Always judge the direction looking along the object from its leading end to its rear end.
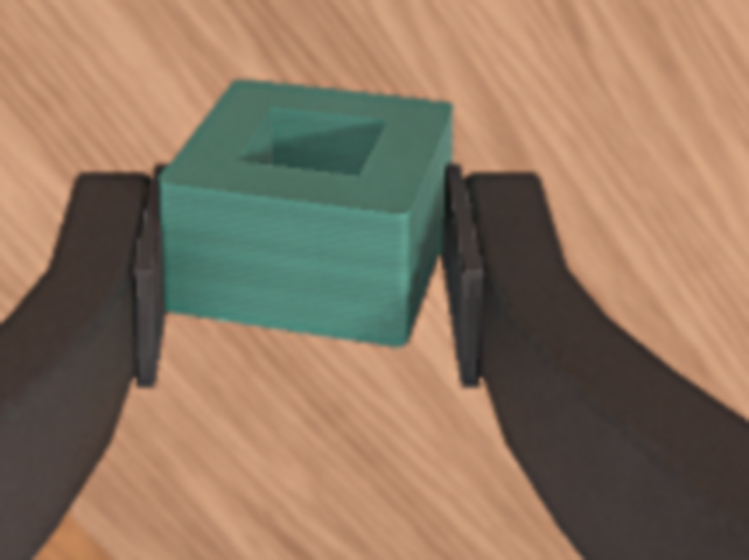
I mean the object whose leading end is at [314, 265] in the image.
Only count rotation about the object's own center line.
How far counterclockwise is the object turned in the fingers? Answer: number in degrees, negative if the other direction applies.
15
